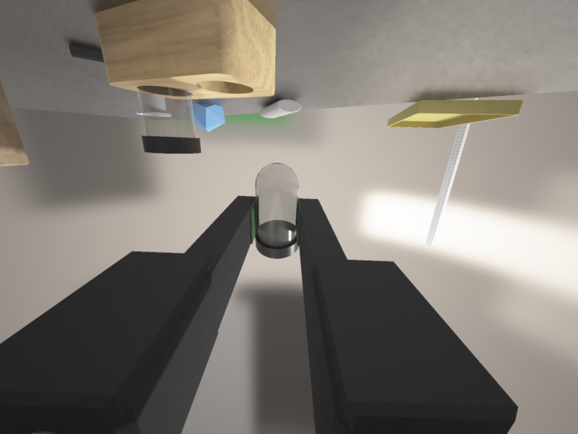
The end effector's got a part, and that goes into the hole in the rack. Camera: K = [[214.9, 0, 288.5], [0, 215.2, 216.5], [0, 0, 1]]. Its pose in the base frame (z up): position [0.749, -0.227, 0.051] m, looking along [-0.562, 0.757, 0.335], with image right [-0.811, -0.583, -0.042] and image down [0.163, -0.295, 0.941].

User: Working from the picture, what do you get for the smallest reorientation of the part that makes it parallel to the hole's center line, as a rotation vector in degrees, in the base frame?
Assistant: [13, 10, 0]
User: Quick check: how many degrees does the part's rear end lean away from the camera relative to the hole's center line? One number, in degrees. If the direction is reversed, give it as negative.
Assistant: 16
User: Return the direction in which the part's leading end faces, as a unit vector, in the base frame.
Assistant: [0.18, -0.22, -0.96]
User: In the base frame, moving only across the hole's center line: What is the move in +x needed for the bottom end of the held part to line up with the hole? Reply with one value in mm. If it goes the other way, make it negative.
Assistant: 21.8
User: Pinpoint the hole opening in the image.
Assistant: (225, 88)
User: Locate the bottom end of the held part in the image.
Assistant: (276, 164)
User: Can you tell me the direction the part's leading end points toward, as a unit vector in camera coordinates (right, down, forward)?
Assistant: [0.03, -0.81, -0.59]
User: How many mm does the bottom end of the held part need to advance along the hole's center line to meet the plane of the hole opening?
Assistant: 36.4 mm
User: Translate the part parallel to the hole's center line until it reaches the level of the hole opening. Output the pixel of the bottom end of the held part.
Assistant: (278, 90)
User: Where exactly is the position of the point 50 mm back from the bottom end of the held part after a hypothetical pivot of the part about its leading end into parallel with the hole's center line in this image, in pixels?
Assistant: (275, 244)
